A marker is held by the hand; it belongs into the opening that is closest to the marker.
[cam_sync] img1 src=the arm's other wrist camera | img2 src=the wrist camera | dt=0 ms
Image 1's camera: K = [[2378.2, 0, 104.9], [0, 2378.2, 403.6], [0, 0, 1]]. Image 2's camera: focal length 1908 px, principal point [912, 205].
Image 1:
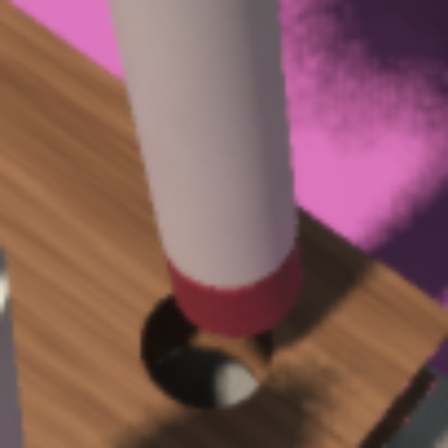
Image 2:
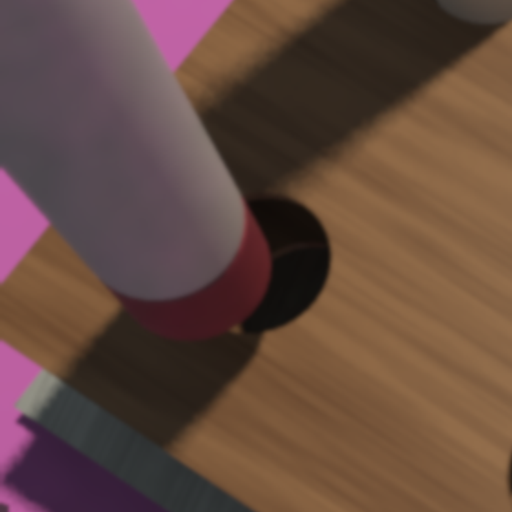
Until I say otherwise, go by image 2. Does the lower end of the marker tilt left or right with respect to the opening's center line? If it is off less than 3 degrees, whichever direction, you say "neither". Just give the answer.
Left
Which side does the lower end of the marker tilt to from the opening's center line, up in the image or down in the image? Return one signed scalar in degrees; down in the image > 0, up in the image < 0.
1
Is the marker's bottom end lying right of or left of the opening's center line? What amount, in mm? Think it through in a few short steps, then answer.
Lower end at [196, 272], opening at [257, 262]
Gap along the axis ≈ 9.3 mm
Pushed straight in, it lands at [227, 299]
Its miss has a component of 25.5 px left
Scale that way ≈ 10.79 px/mm
Offset = 25.5 / 10.79 = 2.4 mm
Answer: 2.4 mm left
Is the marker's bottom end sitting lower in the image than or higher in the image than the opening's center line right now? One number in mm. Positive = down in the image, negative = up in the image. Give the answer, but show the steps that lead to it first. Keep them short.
Lower end at [196, 272], opening at [257, 262]
Gap along the axis ≈ 9.3 mm
Pushed straight in, it lands at [227, 299]
Its miss has a component of 37.2 px down in the image
Scale that way ≈ 10.35 px/mm
Offset = 37.2 / 10.35 = 3.6 mm
Answer: 3.6
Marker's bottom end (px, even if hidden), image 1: [237, 280]
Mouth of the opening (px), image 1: [206, 345]
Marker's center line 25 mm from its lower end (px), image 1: [220, 173]
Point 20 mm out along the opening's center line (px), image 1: [214, 267]
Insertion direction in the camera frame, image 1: [0.00, 0.35, 0.94]
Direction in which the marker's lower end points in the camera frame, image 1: [0.11, 0.33, 0.94]
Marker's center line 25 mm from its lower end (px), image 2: [130, 178]
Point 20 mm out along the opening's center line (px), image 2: [189, 197]
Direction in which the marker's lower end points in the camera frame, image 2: [-0.15, 0.32, 0.94]
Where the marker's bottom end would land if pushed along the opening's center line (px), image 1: [232, 315]
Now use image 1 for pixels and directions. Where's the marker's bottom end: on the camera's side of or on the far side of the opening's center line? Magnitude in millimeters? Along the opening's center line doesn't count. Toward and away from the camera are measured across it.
3.6 mm to the far side
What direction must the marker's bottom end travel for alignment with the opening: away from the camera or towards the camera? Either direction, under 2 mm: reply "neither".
Towards
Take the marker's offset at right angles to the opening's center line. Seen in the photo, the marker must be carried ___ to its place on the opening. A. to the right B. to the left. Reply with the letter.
B
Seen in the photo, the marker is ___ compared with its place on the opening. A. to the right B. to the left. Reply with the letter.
A
